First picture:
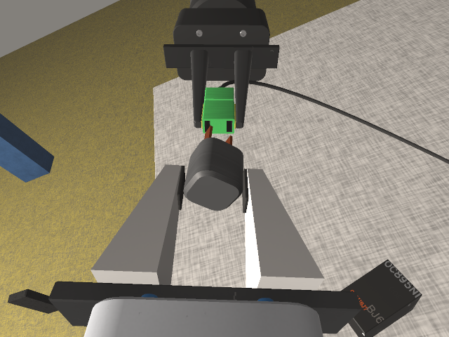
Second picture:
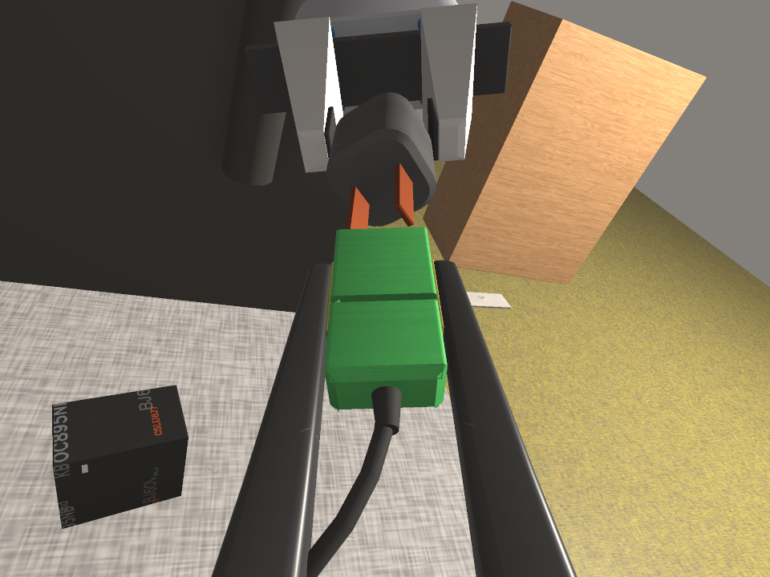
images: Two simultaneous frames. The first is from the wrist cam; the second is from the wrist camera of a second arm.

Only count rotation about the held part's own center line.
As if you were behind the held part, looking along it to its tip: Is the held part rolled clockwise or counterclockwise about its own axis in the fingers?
Clockwise
